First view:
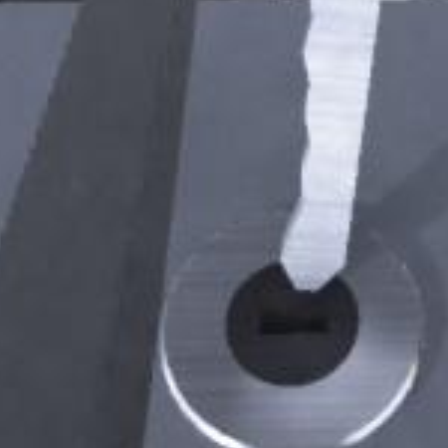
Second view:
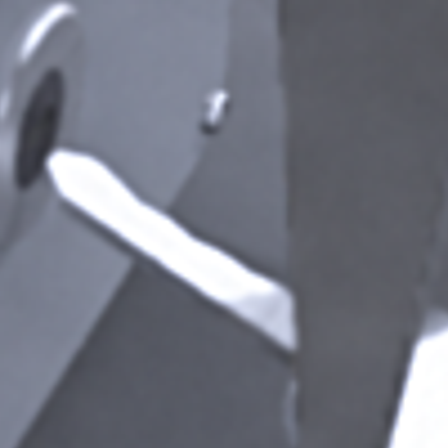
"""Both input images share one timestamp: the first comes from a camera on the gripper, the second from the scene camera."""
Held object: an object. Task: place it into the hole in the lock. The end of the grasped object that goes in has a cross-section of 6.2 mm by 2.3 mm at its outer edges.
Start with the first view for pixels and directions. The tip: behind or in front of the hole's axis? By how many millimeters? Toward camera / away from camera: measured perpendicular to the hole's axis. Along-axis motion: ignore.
behind, 2.8 mm
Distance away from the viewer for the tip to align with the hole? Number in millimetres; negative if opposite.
-2.8
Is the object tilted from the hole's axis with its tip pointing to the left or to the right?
left
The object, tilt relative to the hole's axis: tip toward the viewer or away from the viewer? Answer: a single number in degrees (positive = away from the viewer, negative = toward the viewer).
-18
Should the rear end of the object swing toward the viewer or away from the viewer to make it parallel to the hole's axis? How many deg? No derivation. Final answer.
toward, 18°
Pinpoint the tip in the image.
(306, 281)
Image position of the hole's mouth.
(292, 321)
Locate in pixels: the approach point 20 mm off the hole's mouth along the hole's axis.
(284, 186)
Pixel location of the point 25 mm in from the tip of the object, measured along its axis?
(336, 42)
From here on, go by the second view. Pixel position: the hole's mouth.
(39, 129)
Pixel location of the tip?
(49, 165)
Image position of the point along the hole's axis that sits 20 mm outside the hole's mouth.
(238, 185)
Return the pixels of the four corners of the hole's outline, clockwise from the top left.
(52, 100), (52, 120), (25, 158), (25, 138)
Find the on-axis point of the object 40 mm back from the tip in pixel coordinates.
(405, 408)
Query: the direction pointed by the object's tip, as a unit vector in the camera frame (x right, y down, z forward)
[-0.79, -0.55, 0.28]
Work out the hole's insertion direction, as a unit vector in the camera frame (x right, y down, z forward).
[-0.88, -0.25, 0.40]
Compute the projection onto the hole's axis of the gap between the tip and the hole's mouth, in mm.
1.7 mm
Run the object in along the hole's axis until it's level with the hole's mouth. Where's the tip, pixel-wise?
(33, 160)
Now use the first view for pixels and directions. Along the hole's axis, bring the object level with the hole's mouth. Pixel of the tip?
(307, 291)
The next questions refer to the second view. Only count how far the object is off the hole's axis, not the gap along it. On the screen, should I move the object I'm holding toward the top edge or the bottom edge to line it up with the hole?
top
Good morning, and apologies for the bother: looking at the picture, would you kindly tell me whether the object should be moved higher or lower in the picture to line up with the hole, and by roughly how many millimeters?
Higher, by 3.0 mm
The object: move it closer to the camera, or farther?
Closer
